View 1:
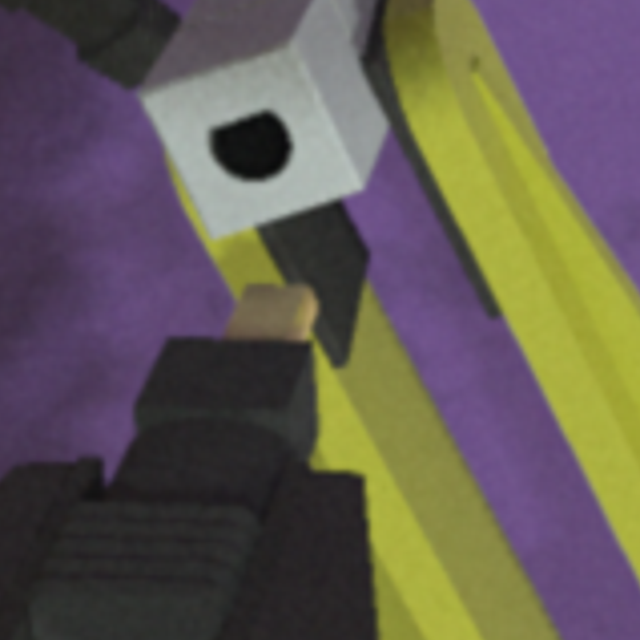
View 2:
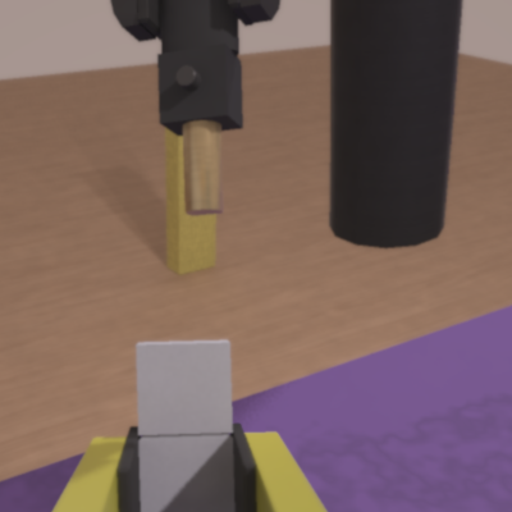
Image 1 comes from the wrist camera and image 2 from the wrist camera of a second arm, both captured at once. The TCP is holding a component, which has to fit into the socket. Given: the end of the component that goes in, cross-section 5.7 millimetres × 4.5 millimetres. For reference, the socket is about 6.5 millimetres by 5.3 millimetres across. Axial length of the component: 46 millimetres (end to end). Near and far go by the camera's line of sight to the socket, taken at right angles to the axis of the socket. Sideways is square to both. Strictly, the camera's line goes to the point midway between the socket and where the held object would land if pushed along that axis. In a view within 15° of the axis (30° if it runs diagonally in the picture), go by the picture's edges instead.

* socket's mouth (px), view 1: (250, 143)
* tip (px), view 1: (279, 303)
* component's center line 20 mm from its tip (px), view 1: (222, 436)
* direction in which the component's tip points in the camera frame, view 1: [0.04, -0.44, 0.90]
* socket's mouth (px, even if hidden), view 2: (183, 342)
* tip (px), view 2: (204, 212)
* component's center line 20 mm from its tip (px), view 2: (200, 76)
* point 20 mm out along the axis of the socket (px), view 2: (179, 213)
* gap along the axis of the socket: 19 mm
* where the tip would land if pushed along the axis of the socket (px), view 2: (207, 340)
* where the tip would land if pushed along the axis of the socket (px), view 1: (323, 197)
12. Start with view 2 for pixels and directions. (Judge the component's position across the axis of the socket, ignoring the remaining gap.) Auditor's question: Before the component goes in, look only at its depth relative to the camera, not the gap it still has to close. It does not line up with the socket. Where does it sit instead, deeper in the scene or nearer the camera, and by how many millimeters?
Nearer the camera, 6 mm
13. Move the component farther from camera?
Yes
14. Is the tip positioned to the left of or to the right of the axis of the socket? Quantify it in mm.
right, 4 mm
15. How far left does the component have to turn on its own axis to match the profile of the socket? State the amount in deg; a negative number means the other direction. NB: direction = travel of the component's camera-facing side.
-21
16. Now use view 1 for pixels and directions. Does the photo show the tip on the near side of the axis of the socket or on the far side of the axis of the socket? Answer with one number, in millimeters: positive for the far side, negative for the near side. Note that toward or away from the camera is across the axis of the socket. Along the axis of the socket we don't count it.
2
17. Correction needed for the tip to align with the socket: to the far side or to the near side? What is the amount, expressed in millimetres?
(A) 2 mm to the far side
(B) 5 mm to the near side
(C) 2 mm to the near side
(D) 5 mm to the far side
C
